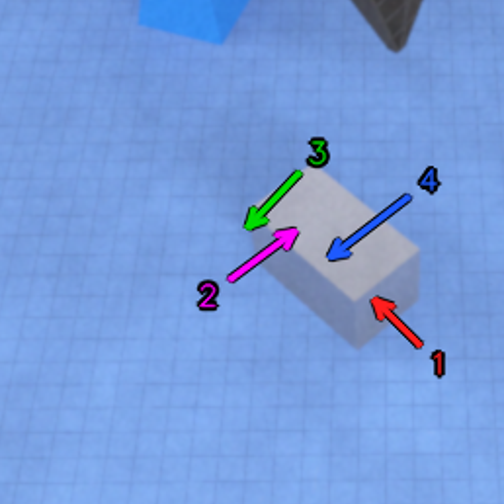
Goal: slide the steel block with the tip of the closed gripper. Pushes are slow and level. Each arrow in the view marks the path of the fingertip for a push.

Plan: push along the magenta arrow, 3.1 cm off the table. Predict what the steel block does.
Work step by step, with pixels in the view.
The push goes from [230, 278] to [294, 231].
In the view, it goes mostly right.
The center of mass is at [334, 255]. Projected to the push's height, it's at [334, 247].
The push's line passes above the center of mass.
Pushing right, above the center of mass, turns it clockwise.
Answer: It slides, and turns clockwise by about 25° (seen from above).
